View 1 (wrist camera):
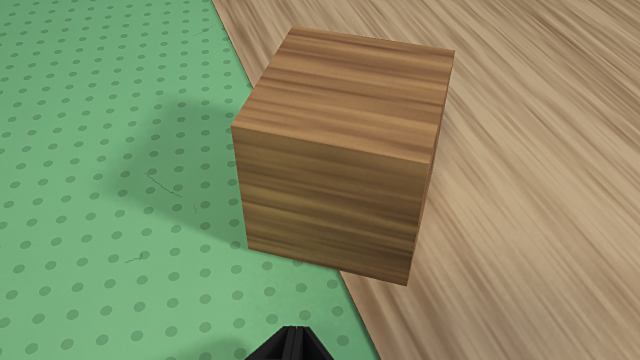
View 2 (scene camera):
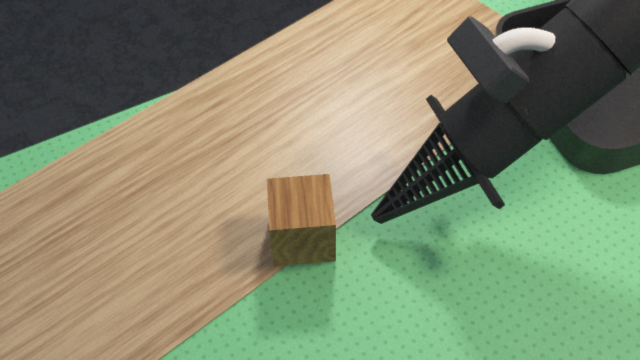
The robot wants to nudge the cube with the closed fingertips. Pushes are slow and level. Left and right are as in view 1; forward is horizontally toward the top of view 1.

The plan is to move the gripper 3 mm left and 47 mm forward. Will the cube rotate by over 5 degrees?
Yes.
